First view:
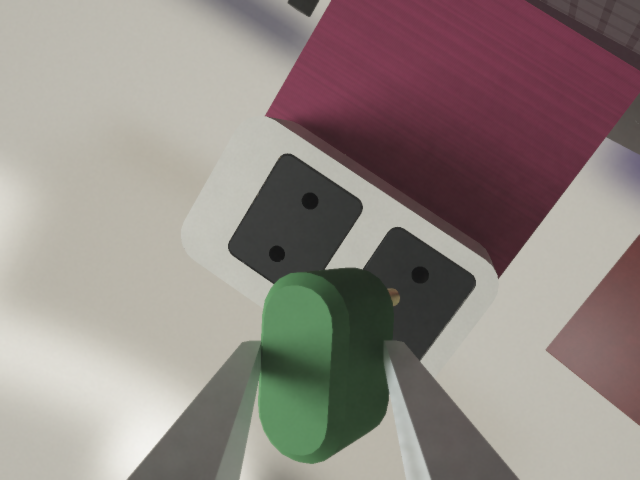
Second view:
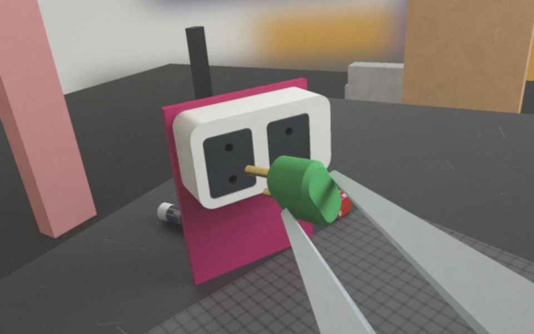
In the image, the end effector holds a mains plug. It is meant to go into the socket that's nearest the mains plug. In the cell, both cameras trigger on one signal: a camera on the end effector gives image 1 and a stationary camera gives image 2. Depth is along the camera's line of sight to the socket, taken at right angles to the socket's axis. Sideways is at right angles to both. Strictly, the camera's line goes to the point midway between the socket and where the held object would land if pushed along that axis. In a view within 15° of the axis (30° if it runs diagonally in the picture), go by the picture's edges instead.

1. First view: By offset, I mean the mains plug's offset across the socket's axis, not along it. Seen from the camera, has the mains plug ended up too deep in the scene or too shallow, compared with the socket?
Too deep
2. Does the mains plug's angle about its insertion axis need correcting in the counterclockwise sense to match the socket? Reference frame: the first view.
No.
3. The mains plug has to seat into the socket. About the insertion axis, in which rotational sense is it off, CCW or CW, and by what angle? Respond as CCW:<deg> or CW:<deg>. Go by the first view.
CCW:32
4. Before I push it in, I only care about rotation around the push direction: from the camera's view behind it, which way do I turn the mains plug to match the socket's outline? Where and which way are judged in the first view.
Clockwise
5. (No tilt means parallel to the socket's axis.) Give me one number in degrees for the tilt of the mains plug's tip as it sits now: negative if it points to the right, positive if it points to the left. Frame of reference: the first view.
-21°
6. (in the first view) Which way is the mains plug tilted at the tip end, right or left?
Right
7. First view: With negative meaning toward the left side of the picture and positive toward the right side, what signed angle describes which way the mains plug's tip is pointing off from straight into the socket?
+21°
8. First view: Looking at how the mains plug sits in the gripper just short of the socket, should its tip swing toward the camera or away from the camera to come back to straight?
Its tip should swing 2° toward the camera.
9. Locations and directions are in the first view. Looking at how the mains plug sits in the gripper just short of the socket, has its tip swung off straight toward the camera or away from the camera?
Its tip has swung 2° away from the camera.
